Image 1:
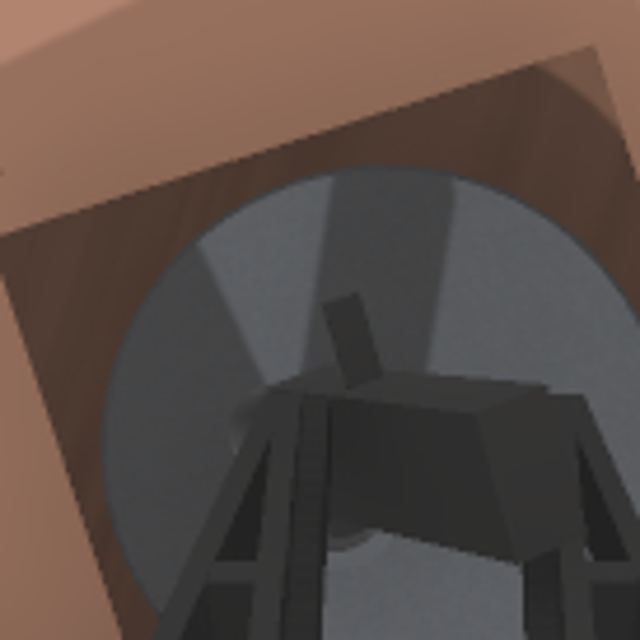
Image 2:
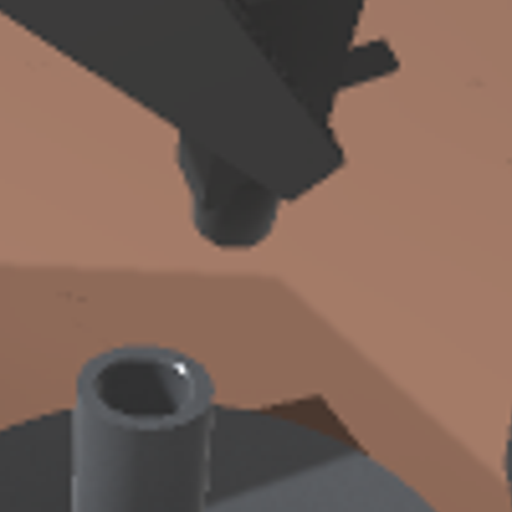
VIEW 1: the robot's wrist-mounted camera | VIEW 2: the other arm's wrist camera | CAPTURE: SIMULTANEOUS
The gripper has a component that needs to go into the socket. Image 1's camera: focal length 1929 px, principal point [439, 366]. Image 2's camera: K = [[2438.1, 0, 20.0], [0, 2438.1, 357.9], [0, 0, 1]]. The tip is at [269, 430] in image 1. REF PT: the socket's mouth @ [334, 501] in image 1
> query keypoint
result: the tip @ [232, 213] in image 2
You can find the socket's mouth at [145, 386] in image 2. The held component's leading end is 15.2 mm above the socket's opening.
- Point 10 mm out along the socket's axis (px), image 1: [328, 514]
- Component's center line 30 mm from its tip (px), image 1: [453, 461]
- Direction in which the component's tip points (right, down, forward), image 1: [-0.49, -0.04, 0.87]
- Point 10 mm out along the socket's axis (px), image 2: [150, 293]
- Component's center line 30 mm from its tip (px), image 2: [277, 28]
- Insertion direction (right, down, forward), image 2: [-0.01, 0.80, 0.60]
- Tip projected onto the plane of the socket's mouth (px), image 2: [221, 354]
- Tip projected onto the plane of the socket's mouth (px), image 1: [284, 419]

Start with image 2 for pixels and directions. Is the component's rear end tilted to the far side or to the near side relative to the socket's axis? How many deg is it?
Near side, 29°

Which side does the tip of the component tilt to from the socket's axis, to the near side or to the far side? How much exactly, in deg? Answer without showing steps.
Far side, 29°

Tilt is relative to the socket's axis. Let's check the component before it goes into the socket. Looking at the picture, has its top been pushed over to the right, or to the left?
Right

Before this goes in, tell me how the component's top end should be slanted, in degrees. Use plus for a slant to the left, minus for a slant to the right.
+4°

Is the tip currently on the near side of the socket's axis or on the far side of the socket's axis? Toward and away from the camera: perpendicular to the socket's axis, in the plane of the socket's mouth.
Far side

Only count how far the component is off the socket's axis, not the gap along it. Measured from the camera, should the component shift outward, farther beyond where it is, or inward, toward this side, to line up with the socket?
Inward
